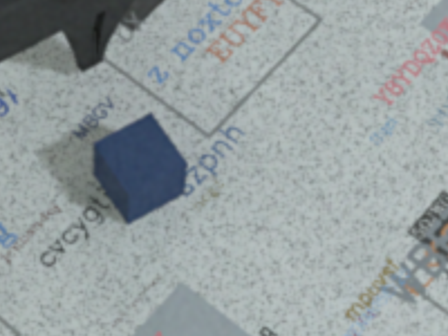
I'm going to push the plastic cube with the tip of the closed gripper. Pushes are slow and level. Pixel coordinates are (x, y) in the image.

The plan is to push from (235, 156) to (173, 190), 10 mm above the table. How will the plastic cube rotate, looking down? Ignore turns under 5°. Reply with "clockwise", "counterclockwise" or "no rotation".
clockwise
